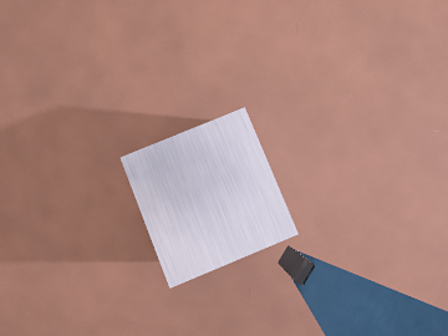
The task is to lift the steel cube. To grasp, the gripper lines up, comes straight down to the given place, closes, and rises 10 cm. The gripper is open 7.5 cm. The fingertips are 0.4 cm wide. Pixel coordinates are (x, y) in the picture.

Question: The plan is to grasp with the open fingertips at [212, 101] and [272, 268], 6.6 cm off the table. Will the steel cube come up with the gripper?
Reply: No
